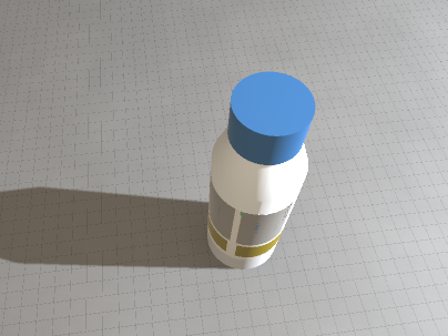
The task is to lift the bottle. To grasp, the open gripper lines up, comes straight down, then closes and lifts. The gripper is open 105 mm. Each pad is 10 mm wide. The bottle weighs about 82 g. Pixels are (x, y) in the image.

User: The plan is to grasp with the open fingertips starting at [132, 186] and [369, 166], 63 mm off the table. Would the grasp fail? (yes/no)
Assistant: no
